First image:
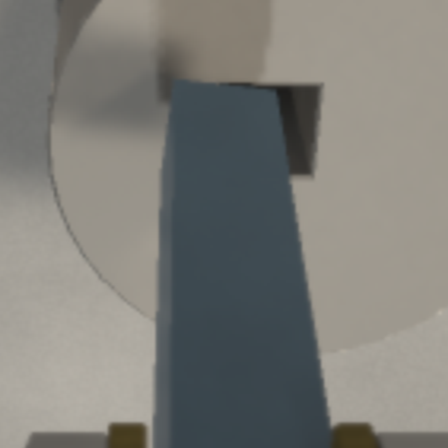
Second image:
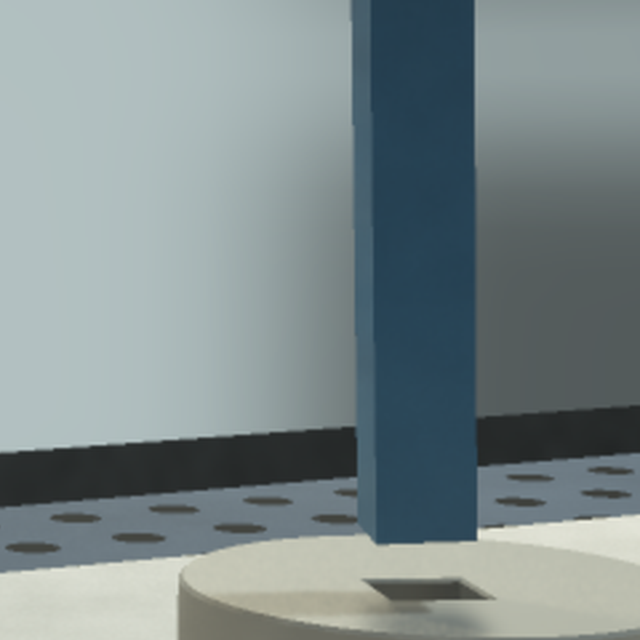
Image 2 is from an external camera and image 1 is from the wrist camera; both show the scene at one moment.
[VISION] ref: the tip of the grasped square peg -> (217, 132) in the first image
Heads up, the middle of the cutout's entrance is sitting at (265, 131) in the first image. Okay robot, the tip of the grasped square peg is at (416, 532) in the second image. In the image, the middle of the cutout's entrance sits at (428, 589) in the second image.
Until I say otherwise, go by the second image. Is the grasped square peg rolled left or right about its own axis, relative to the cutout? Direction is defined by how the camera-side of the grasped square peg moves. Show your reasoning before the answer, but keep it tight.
Across its tip, its midline runs from (366, 534) to (465, 530)
Matched to the cutout, that would run from (368, 535) to (464, 529)
So it's rolled about 6° left
Answer: Left

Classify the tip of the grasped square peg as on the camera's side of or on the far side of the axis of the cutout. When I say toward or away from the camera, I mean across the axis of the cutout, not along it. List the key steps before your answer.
The second image: tip at (416, 532), cutout at (428, 589)
The first image: tip at (217, 132), cutout at (265, 131)
Let g be the gap along the axis, d the offset away from the second image's camera, and s the offset to the right in the second image
s ≈ -1.4 mm
In the second image it looks 6.0 mm out along the axis: 0.98 g + 0.2 d = 6.0
In the first image it looks -4.9 mm across the axis (right is positive): 0.85 d - 0.52 s = -4.9
Solving: g = 7.5 mm, d = -6.6 mm
Answer: Camera's side

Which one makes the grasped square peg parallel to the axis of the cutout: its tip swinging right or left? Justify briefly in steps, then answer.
Tip at (416, 532)
50 mm back along its center line: (411, 62)
If it were straight, that would be at (430, 61)
The difference has a component of 18.4 px left
At about 9.9 px/mm, that's 18.4 / 9.9 = 1.9 mm
Its rear end leans asin(1.9 / 50) = 2° that way, so its tip points right
Answer: Left

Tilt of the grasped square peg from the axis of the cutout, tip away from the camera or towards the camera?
Away

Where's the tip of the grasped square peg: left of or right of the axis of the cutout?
Left

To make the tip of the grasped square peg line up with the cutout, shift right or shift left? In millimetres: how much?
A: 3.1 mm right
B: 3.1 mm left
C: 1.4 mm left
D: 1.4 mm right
D

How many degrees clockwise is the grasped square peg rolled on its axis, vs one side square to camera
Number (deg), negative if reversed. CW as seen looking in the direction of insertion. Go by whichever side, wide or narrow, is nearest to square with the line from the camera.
-12
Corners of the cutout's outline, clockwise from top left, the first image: (217, 84), (319, 85), (311, 176), (213, 175)
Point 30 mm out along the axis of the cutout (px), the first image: (291, 274)
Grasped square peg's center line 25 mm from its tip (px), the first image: (223, 242)
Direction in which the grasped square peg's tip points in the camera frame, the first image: [0.05, -0.51, 0.86]
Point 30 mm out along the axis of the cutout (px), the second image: (436, 318)
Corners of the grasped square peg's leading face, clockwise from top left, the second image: (357, 523), (454, 520), (477, 541), (376, 545)
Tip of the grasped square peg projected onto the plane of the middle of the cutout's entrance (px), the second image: (414, 600)
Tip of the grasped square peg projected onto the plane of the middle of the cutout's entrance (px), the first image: (213, 102)
